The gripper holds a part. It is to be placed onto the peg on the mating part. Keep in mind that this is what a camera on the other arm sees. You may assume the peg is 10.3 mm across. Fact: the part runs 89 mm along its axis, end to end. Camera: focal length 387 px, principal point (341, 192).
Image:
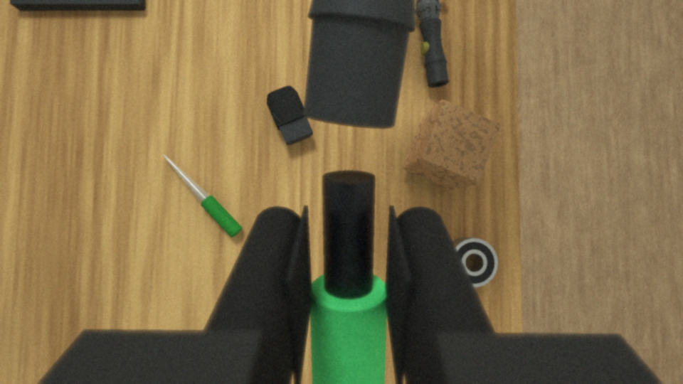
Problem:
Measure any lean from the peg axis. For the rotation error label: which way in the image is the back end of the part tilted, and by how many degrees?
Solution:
Right, 7°

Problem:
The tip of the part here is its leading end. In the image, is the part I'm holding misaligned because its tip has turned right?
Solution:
No
